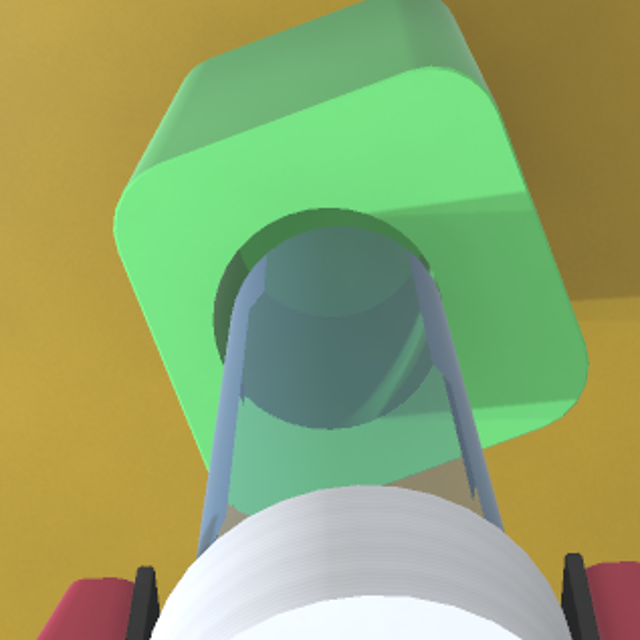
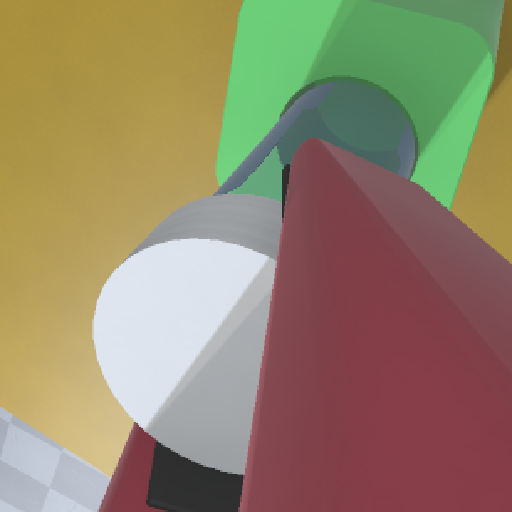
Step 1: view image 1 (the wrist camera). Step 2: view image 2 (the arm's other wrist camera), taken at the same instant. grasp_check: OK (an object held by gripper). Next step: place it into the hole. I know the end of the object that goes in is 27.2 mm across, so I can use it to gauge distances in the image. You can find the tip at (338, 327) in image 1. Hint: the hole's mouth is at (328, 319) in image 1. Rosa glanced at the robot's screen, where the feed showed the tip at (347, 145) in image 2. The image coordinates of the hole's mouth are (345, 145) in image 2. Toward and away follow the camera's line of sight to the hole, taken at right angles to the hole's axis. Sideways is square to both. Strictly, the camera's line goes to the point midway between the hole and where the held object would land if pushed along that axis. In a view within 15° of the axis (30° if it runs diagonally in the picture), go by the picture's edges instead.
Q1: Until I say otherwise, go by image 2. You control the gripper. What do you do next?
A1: Shift the object 1.2 mm further from the camera. Then slide it straight in.
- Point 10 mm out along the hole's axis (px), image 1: (327, 357)
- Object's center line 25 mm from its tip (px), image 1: (344, 433)
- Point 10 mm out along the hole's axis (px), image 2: (334, 165)
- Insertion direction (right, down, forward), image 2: [0.29, -0.41, 0.87]
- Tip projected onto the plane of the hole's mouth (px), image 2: (349, 141)
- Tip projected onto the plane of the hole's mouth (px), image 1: (338, 320)
